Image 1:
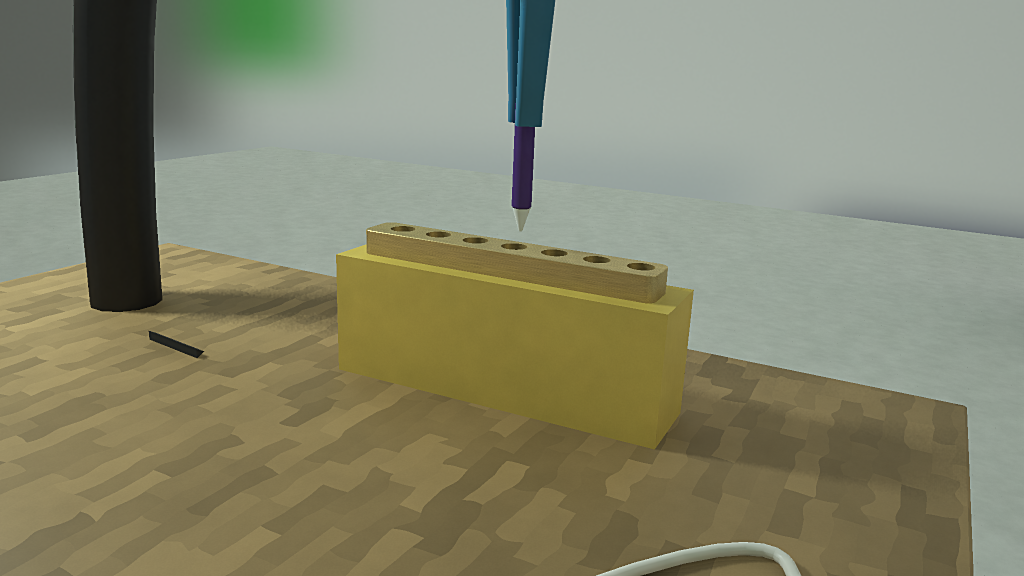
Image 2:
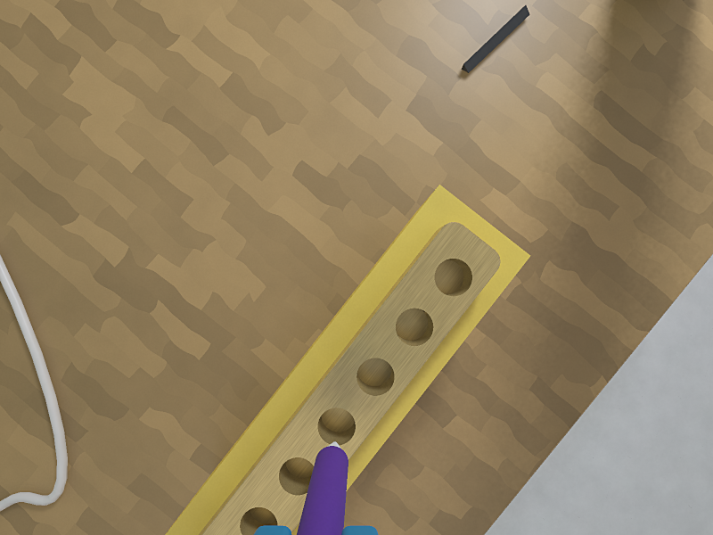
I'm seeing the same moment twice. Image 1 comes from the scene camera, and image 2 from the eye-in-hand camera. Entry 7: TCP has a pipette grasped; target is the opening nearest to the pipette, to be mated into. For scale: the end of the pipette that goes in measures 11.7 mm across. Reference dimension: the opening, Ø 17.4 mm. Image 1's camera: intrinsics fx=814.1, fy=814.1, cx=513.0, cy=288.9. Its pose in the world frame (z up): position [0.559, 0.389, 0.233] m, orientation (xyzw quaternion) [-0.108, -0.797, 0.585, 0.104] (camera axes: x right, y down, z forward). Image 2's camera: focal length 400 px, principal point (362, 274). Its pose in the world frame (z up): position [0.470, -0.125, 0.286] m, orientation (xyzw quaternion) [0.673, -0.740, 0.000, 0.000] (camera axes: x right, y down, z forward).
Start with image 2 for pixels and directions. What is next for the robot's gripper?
Shift the pipette 3.7 mm towards the camera. Then push it straight in.
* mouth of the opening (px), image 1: (514, 246)
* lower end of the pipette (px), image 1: (520, 231)
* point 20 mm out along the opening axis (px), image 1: (515, 216)
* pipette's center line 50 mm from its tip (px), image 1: (523, 154)
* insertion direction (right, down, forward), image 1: [-0.04, 0.96, 0.29]
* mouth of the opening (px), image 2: (336, 426)
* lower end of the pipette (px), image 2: (334, 444)
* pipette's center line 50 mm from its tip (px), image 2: (323, 513)
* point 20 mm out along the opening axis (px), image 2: (333, 445)
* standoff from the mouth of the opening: 10.3 mm
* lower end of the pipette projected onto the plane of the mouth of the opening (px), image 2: (336, 434)
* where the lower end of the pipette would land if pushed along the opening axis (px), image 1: (519, 246)
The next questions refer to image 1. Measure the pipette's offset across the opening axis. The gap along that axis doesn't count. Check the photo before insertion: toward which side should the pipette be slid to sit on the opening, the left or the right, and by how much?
The left, 3.7 mm
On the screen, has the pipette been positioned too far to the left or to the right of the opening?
It has been positioned too far to the right.
